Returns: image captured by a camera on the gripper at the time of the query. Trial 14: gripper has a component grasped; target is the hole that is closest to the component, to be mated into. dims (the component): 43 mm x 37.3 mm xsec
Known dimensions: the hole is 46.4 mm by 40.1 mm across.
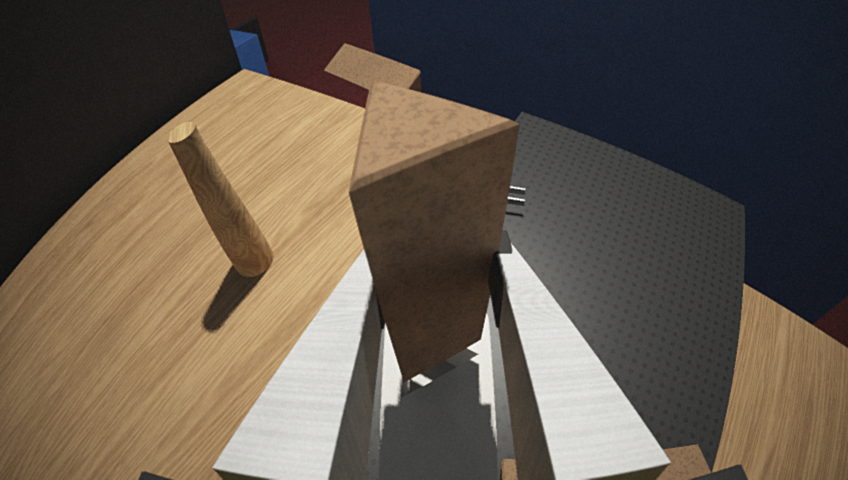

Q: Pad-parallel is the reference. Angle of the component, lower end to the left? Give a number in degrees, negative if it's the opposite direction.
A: 0

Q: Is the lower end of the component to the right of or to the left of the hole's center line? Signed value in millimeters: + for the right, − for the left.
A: +2
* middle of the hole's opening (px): (427, 355)
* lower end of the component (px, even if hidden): (430, 341)
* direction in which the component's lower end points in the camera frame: [0.02, 0.59, 0.81]
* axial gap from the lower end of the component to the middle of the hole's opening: 14 mm
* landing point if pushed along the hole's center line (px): (431, 351)
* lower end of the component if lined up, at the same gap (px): (426, 345)
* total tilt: 0°
